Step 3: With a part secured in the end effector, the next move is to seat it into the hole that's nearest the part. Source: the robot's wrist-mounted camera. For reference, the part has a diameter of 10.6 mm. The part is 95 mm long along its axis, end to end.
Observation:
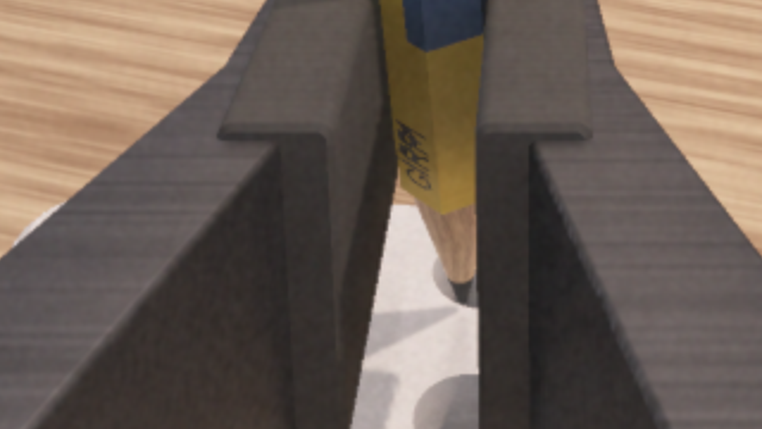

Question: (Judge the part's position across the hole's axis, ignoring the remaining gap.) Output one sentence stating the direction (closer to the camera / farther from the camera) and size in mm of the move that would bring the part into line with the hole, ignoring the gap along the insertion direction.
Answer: Move it 5.7 mm farther from the camera.

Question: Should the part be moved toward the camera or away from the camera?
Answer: away from the camera

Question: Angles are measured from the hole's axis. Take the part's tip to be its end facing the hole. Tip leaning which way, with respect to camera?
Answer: Away from the camera.

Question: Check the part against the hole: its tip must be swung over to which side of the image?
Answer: Left

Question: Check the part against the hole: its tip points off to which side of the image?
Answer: Right

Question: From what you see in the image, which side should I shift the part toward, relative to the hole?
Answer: The right

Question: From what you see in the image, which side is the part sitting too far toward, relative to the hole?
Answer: The left

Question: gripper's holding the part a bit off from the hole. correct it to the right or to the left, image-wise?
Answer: to the right
